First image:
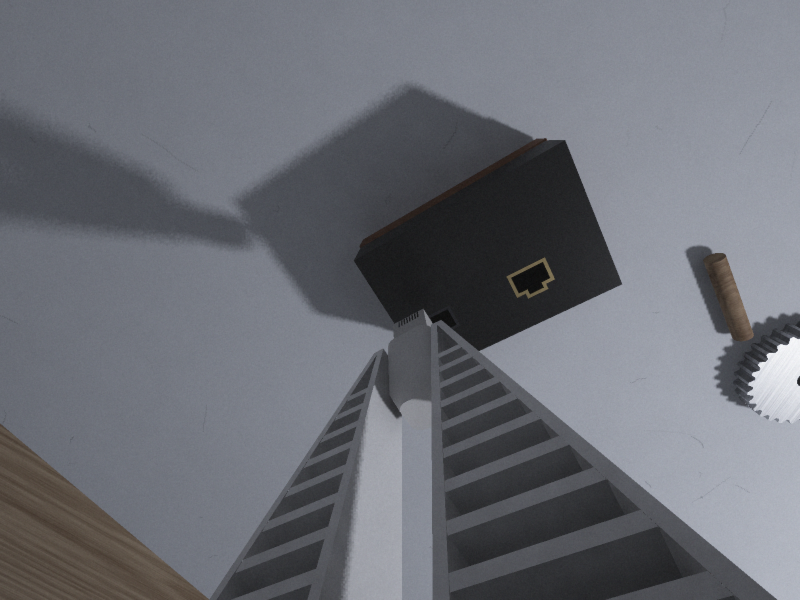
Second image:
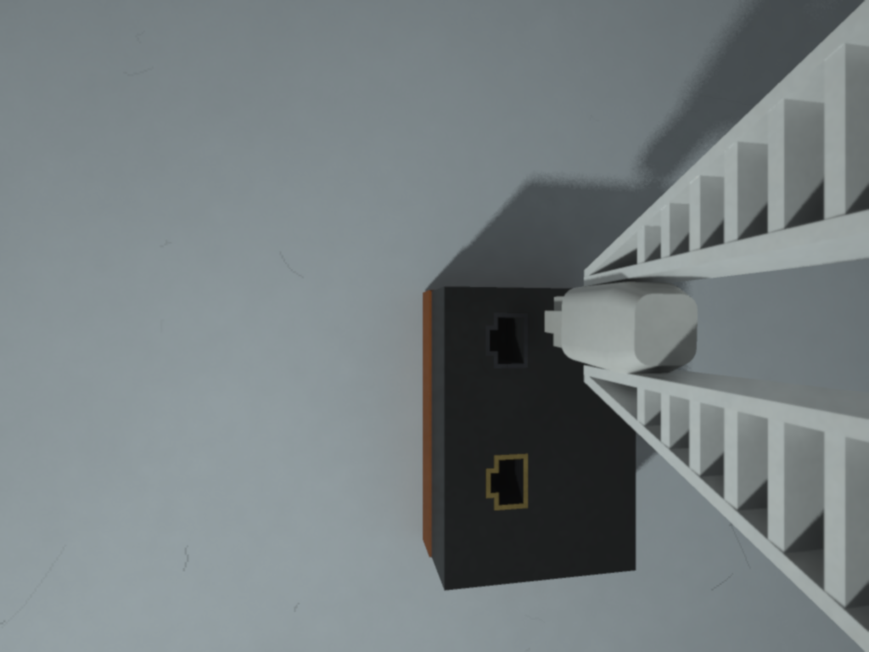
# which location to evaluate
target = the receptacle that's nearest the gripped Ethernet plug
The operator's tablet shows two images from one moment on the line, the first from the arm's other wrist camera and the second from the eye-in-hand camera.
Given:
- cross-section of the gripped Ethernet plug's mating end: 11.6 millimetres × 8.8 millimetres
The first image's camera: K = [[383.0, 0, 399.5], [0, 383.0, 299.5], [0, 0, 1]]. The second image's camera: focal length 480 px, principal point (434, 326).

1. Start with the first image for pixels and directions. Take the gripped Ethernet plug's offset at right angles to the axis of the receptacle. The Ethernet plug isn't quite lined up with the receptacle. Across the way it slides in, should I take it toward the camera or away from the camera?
away
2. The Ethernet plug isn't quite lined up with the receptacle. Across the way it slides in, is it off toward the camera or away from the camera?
toward
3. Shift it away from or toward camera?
Away
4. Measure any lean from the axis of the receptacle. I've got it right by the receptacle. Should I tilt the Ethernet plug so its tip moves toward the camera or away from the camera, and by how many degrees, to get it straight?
Tip away from the camera, 4°
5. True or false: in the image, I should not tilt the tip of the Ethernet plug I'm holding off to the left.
True
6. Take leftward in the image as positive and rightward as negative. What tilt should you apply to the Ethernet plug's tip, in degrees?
-5°
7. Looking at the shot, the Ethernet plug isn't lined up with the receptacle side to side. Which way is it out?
Left
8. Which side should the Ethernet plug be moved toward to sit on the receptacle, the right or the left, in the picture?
right
